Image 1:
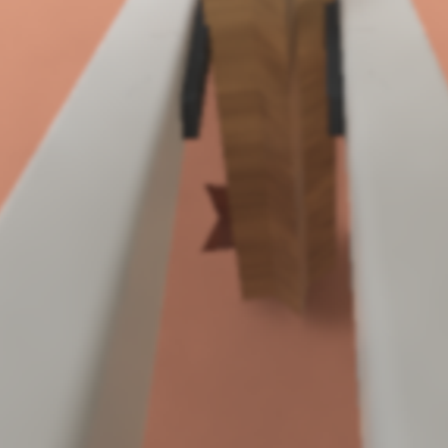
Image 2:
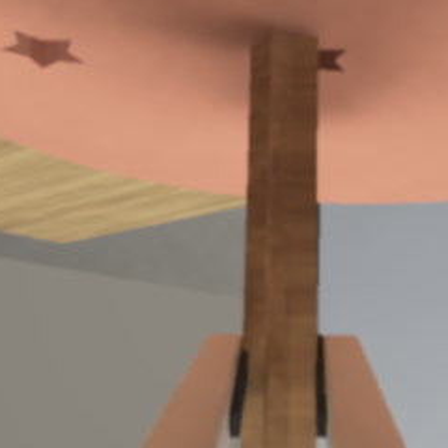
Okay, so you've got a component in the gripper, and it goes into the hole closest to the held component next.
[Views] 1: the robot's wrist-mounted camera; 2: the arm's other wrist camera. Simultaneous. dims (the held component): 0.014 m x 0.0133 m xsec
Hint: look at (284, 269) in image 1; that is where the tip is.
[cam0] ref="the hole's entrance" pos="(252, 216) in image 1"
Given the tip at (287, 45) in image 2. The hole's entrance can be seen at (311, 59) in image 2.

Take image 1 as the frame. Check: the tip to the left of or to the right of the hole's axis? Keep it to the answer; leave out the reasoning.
right

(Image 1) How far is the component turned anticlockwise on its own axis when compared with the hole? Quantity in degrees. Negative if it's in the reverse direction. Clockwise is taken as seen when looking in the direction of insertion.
0

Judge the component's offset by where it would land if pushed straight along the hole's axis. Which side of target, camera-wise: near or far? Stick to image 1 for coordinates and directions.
Near.

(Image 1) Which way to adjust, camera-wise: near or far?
Far.
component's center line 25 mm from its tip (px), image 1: (278, 184)
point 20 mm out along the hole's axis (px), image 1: (247, 148)
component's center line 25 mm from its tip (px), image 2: (285, 165)
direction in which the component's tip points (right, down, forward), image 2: [0.00, -0.97, 0.23]
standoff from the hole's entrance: 1.4 mm
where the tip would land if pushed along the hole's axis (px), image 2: (287, 39)
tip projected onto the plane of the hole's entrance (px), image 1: (284, 273)

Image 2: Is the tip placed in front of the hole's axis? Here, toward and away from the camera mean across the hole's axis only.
yes

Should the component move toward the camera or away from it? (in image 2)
away
